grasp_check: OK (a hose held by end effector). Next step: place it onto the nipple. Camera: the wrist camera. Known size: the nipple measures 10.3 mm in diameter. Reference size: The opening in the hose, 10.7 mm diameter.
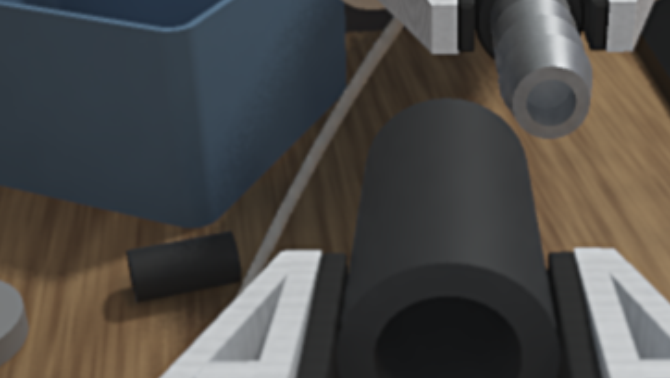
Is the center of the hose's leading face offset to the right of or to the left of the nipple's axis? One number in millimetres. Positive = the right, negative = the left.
-11
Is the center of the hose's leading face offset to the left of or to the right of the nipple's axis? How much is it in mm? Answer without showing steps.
Left, 11 mm
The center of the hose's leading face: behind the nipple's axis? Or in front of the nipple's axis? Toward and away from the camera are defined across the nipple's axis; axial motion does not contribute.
Behind
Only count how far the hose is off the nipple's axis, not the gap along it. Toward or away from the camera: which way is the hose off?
Away from the camera
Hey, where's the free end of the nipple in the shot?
(551, 103)
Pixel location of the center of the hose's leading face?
(446, 174)
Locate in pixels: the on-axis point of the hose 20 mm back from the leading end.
(447, 278)
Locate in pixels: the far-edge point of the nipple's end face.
(554, 138)
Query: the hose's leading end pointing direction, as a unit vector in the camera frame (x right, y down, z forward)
[0.03, -0.48, 0.88]
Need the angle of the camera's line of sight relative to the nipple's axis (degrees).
22°
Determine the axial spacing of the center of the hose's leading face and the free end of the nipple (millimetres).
8 mm
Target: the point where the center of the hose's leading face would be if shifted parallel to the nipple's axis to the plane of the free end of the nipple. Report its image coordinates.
(446, 140)
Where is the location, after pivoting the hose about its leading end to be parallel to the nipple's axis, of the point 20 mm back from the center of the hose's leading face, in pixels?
(447, 278)
